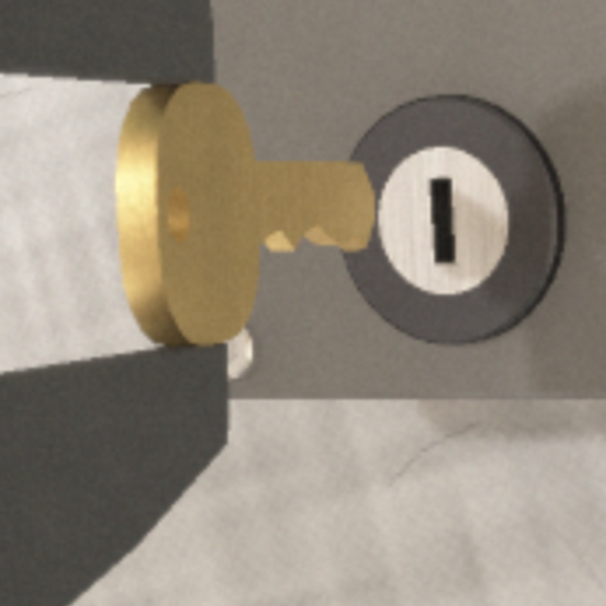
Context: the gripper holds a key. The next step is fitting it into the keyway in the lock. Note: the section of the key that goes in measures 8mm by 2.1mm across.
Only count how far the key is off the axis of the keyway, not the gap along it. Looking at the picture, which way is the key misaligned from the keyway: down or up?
Up
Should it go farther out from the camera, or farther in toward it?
Farther in toward the camera, 0.8 mm.
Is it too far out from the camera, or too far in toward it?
Too far out from the camera, 0.8 mm.
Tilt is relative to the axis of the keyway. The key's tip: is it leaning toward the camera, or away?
away
